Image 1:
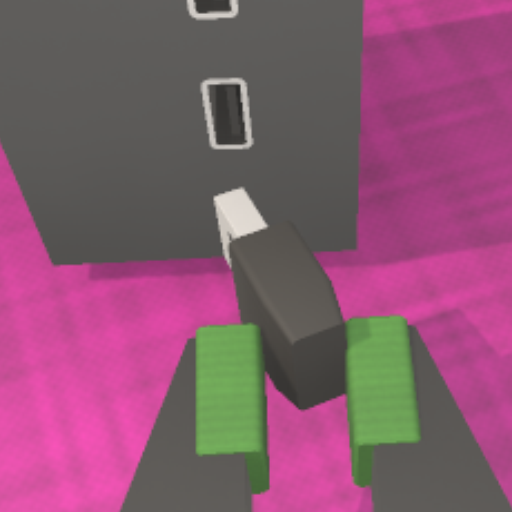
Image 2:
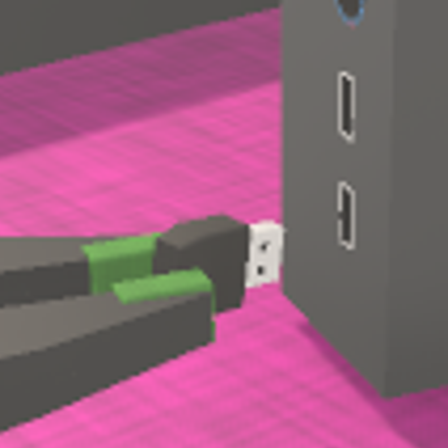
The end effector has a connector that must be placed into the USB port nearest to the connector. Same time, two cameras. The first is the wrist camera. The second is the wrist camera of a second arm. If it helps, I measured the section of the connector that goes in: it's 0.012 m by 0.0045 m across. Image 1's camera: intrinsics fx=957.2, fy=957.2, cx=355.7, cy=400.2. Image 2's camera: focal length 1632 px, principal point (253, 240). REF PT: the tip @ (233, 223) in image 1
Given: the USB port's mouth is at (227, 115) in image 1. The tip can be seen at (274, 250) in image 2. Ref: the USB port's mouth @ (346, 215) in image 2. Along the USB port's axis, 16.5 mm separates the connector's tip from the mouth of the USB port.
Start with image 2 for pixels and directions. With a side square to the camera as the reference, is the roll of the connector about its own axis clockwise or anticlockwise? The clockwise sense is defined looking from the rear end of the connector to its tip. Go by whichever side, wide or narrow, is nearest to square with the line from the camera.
Clockwise
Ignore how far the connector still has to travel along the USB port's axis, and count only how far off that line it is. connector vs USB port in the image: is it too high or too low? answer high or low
low
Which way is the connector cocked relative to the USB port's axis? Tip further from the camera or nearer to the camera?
Further
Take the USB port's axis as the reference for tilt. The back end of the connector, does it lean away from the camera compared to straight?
No
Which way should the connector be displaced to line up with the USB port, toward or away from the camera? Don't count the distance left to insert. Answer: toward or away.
toward
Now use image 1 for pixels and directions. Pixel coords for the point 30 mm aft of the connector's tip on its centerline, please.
(319, 365)
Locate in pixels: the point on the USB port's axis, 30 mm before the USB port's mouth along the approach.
(230, 278)
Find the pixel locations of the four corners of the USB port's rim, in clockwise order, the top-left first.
(206, 84), (239, 82), (246, 144), (216, 145)
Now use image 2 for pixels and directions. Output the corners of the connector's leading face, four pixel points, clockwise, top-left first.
(270, 220), (285, 226), (278, 280), (263, 273)
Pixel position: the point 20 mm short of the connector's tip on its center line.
(203, 267)
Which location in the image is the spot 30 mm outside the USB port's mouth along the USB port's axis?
(212, 239)
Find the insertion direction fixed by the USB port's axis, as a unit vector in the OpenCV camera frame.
[0.92, -0.17, 0.34]
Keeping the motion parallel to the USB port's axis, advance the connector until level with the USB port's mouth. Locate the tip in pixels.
(346, 237)
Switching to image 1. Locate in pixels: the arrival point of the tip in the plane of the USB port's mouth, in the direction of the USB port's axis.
(231, 139)
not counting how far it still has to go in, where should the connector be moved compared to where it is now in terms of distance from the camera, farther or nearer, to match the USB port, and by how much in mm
nearer, 5 mm
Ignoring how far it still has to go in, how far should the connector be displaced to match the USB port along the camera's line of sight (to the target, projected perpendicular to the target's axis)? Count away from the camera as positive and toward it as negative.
-5 mm
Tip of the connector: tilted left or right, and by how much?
Left by 21°
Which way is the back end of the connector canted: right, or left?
It's canted right.
